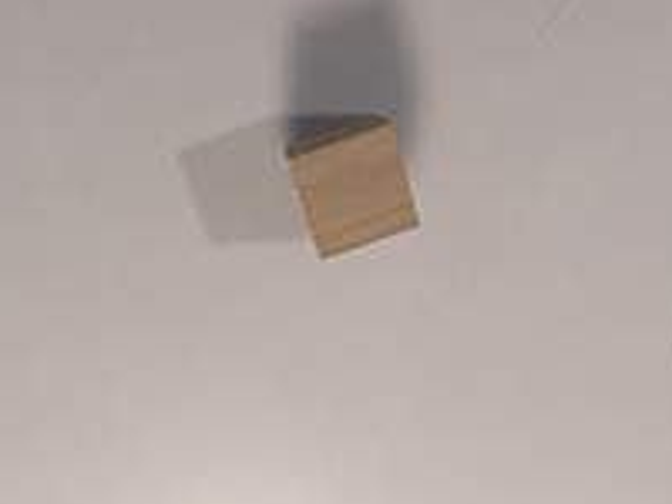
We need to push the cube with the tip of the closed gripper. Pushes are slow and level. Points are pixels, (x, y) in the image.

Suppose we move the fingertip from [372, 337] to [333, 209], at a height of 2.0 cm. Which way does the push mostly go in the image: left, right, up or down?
up

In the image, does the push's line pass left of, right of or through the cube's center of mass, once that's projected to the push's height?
Left of it

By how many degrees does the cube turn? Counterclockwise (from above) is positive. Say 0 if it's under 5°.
-23
